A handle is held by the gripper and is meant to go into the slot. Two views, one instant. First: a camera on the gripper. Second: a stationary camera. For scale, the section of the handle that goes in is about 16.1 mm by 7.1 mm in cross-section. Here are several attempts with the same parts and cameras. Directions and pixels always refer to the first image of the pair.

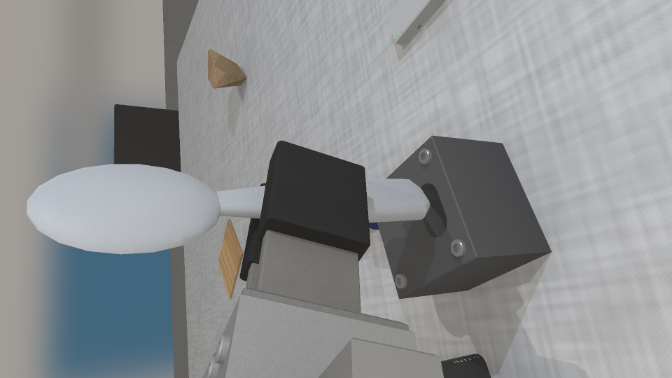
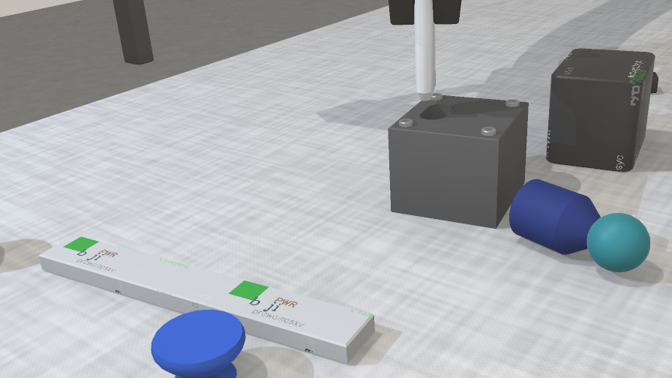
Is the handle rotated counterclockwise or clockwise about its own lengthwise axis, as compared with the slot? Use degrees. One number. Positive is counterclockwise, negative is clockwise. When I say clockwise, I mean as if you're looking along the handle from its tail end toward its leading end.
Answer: 14

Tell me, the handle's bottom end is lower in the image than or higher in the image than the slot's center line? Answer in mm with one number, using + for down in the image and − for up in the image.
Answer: -3.9

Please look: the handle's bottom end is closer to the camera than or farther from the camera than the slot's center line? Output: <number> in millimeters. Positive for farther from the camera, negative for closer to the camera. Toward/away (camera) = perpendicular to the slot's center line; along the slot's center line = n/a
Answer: -2.3

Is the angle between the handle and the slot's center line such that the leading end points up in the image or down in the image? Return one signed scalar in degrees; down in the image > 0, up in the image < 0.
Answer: -2

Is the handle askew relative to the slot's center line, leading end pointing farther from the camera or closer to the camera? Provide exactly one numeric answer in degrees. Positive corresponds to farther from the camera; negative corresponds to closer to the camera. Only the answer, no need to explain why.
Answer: 2

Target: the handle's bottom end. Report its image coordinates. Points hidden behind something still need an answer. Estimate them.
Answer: (421, 198)

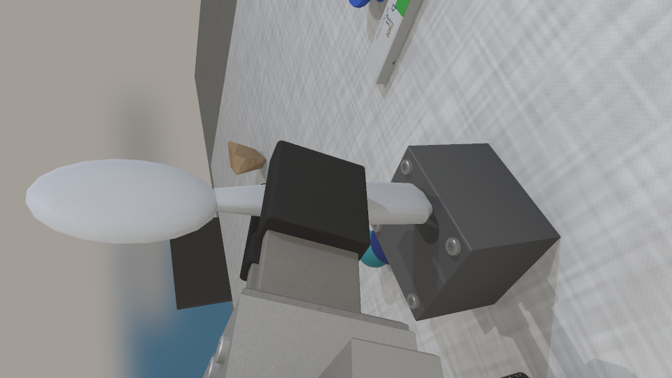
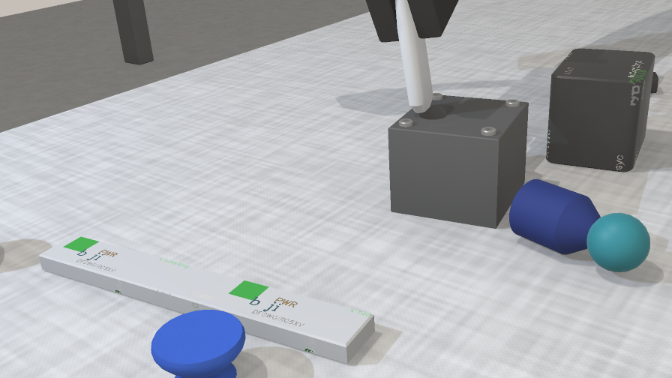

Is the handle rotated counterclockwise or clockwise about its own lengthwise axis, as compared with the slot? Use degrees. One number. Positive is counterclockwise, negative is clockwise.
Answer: 2

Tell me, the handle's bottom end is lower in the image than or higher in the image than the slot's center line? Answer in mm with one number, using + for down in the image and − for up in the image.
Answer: -4.9

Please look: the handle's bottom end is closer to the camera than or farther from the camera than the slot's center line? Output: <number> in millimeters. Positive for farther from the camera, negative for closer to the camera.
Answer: -3.3

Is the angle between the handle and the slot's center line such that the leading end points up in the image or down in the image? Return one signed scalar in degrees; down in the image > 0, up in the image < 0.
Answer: 5

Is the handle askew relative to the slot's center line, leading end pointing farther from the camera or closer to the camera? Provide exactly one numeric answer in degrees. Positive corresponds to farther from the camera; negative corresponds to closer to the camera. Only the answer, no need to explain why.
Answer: 6

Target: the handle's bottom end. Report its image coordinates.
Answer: (424, 203)

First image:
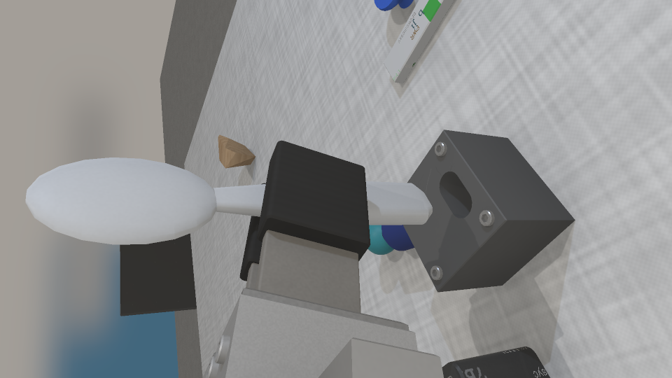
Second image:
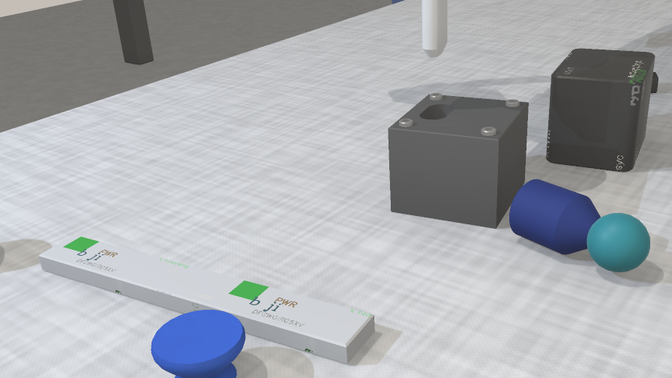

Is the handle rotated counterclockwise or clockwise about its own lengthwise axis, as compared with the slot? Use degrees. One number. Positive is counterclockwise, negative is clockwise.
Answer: 0

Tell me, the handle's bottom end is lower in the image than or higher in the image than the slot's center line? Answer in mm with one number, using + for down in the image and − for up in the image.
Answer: 3.6

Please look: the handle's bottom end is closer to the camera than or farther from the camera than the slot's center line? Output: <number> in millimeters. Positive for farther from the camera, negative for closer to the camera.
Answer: -8.5

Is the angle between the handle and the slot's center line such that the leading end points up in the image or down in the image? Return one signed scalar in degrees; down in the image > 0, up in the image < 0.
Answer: 0

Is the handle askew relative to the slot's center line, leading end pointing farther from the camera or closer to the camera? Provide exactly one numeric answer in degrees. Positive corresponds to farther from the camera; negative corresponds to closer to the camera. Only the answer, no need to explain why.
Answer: 0

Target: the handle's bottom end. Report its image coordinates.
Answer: (424, 203)
